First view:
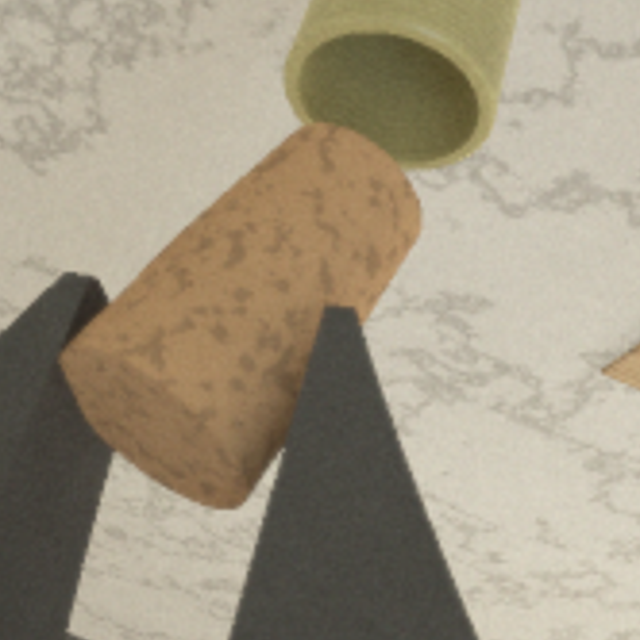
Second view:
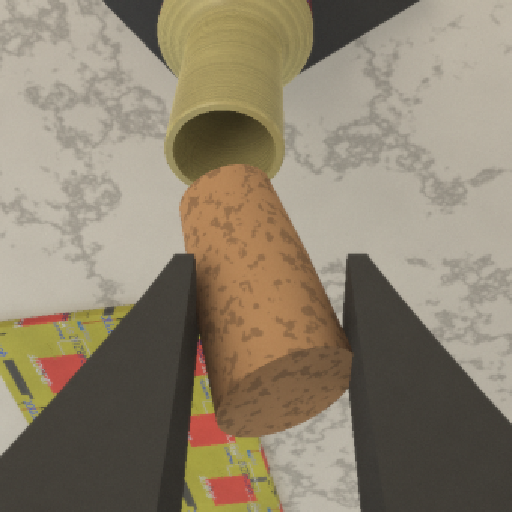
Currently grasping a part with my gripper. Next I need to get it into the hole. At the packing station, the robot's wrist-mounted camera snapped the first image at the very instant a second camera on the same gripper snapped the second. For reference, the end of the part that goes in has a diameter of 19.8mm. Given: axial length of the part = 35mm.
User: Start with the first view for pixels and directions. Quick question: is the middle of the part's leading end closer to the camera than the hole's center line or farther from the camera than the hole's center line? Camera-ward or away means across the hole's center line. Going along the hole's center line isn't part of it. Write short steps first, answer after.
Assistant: The first view: tip at [351, 190], hole at [387, 101]
The second view: tip at [225, 198], hole at [224, 152]
Let g be the gap along the axis, d the offset away from the first view's camera, and s the offset to the right in the first view
s ≈ -1.0 mm
In the first view it looks 10.0 mm out along the axis: 0.74 g + 0.67 d = 10.0
In the second view it looks 8.1 mm out along the axis: 0.66 g - 0.74 d - 0.15 s = 8.1
Solving: g = 12.9 mm, d = 0.7 mm
Answer: Farther

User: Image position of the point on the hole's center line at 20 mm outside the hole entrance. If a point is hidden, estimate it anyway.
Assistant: [345, 243]

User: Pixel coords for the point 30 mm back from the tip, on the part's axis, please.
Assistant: [179, 395]

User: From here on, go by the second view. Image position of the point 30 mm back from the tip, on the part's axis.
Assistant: [278, 361]

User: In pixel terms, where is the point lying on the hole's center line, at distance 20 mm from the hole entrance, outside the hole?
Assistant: [216, 231]

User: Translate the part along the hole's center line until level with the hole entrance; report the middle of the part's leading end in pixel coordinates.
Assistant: [229, 150]

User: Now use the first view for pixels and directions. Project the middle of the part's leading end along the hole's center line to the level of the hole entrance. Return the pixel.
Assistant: [377, 102]
